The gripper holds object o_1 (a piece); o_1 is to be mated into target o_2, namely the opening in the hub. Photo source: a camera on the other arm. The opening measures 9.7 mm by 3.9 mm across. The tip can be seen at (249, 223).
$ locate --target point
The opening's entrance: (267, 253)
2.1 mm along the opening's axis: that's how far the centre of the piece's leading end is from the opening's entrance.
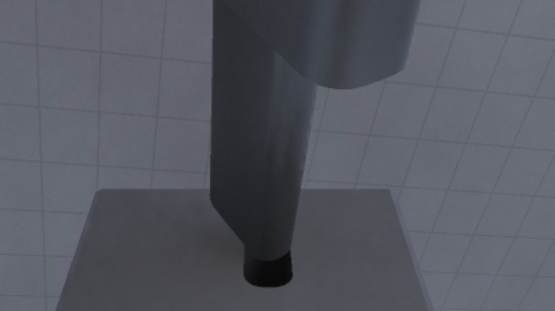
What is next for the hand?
Swing the piece's rear end 3.3° to the left and 15.3° away from the viewer, pivoting on its tip. Twist it 32.7° clockwise, as seen from its rear end. Shift the piece 2 mm to the right and 1 mm toward the viewer. Then guide it straight in.
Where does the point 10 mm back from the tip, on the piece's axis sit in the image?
(258, 122)
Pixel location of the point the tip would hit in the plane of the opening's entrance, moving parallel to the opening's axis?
(249, 244)
